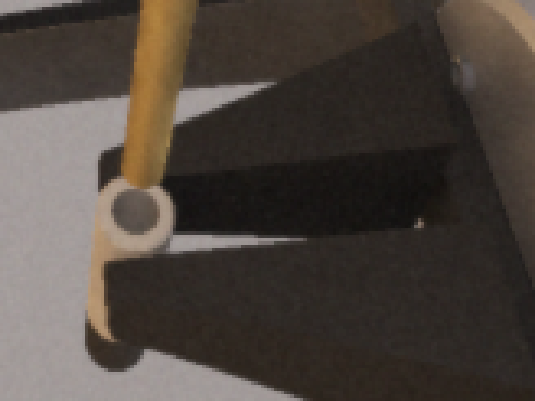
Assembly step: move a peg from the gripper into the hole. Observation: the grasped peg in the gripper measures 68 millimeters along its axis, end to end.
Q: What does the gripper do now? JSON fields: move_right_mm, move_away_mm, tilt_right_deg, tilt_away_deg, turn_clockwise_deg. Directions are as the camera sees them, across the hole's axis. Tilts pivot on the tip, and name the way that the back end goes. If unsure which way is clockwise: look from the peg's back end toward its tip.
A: {"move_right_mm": 0.0, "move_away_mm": 0.0, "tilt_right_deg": 0, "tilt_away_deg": 0, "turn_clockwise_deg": 0}
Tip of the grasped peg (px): [142, 168]
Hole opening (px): [135, 211]
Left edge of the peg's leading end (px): [121, 164]
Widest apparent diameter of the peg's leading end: 43 px
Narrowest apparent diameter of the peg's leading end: 38 px
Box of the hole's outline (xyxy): [111, 188, 159, 234]
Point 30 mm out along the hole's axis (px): [156, 82]
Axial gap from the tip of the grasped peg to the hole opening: 0.011 m
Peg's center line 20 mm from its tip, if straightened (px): [157, 75]
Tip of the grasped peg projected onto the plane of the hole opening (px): [135, 211]
